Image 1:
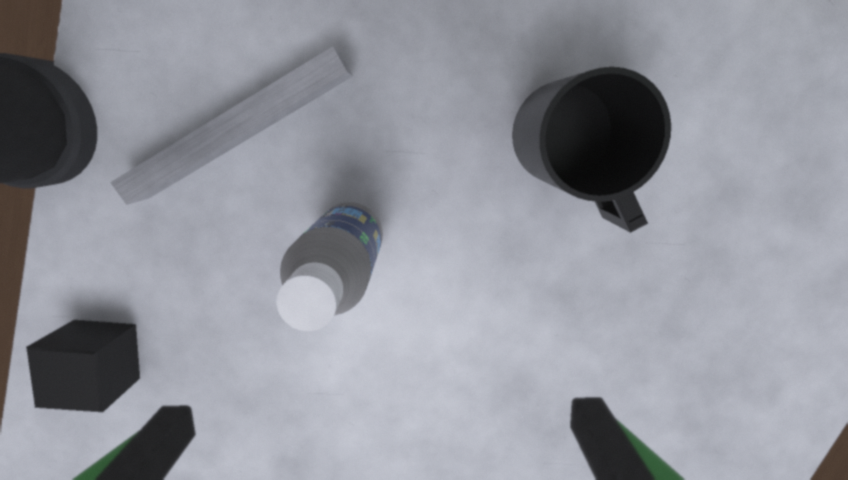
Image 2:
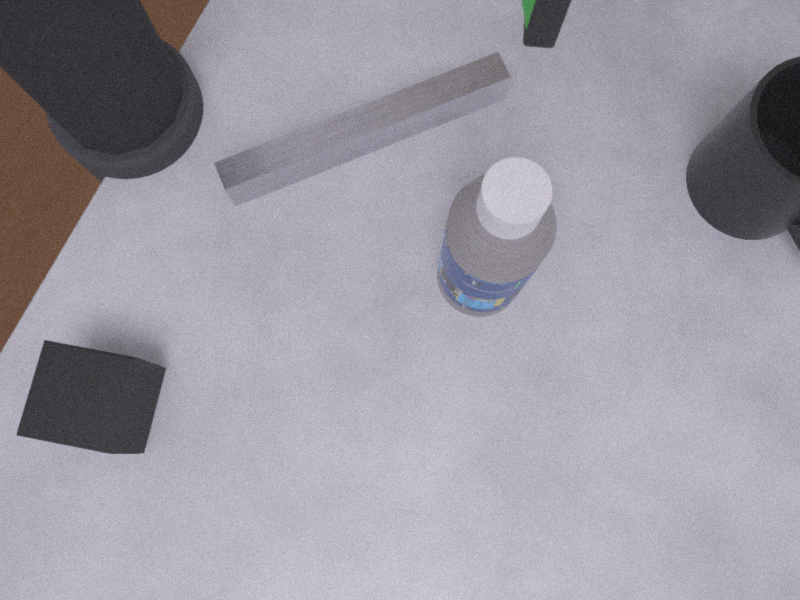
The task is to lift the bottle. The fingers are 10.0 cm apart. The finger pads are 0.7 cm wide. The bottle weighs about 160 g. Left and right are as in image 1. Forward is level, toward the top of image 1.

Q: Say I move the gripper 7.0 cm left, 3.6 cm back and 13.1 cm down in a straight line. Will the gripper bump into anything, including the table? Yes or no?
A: No
